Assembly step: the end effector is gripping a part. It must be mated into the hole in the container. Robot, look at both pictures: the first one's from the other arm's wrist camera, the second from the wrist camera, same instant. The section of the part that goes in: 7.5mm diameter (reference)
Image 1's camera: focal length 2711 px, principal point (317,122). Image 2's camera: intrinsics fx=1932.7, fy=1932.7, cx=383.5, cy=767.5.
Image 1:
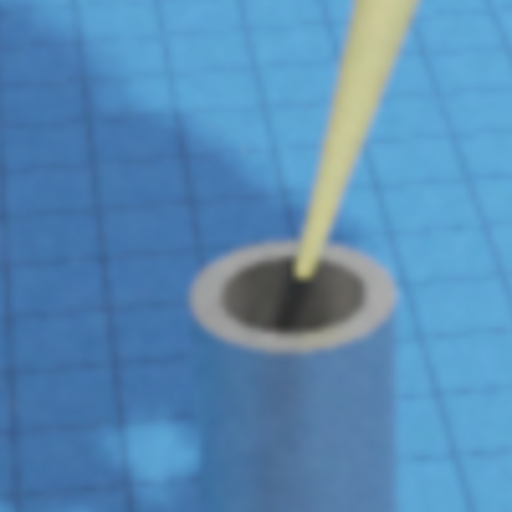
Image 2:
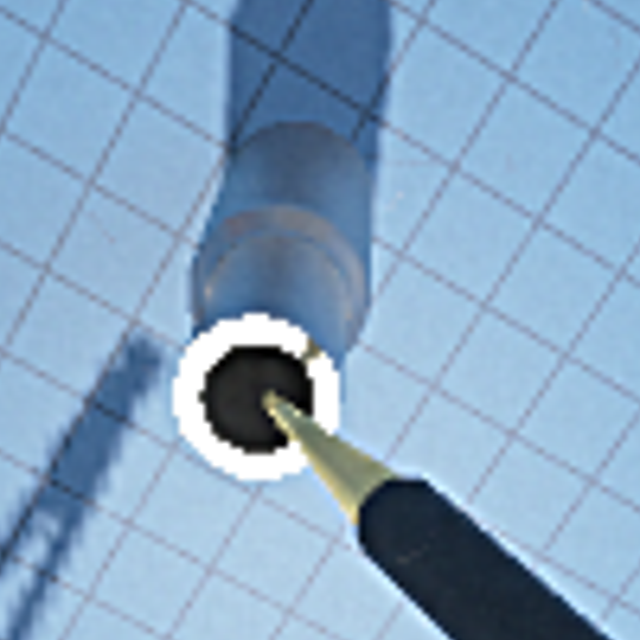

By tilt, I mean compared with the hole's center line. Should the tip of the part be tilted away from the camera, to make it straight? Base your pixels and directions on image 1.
Yes

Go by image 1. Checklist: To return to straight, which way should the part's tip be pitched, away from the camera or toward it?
The tip should be pitched 13.2° away from the camera.

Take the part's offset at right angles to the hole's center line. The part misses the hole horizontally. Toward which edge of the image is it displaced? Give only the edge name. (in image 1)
right

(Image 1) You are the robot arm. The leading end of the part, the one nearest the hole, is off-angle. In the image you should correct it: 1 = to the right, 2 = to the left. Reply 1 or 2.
1

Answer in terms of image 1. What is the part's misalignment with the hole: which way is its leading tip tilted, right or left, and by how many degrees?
Left, 17.6 degrees

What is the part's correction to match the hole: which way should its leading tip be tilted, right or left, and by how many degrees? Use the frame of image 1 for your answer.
Right, 17.6 degrees

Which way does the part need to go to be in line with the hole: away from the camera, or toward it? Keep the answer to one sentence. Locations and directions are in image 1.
It needs to go toward the camera.

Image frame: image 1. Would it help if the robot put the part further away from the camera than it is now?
No
